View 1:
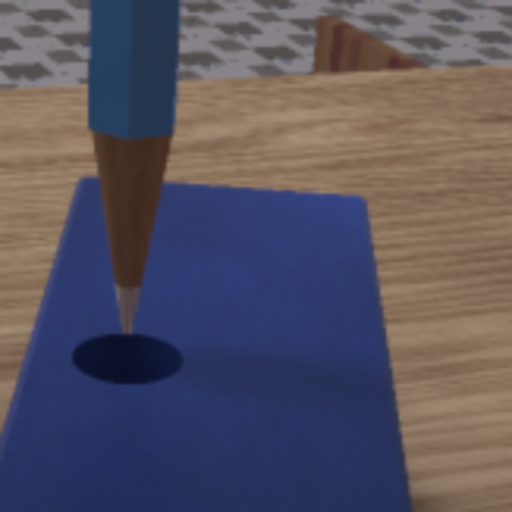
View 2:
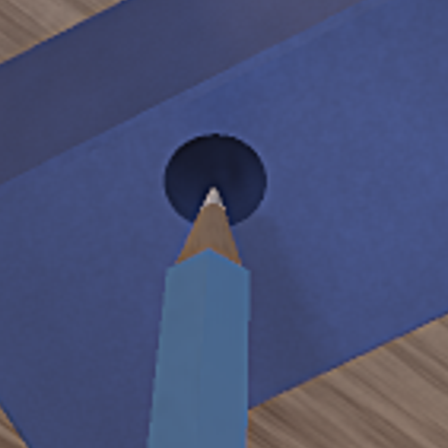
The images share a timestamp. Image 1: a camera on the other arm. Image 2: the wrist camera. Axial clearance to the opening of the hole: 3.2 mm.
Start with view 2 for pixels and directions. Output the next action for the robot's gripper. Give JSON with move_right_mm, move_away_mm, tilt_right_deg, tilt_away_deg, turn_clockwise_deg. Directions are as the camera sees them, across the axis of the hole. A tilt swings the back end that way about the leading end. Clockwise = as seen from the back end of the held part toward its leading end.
{"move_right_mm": 0.1, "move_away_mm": 0.1, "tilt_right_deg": 0, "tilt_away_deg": 0, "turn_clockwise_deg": 0}
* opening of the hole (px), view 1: (127, 358)
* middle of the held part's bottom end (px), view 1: (127, 331)
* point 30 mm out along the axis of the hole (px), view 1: (137, 86)
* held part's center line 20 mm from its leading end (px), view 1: (131, 152)
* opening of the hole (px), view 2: (215, 181)
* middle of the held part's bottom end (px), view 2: (213, 192)
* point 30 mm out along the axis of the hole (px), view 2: (208, 312)
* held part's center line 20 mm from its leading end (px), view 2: (208, 276)
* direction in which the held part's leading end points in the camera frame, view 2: [-0.01, -0.28, 0.96]
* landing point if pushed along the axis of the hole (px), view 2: (214, 180)
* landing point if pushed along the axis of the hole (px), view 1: (126, 358)

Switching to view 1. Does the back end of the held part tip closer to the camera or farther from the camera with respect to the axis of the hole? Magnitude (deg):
0.1° farther
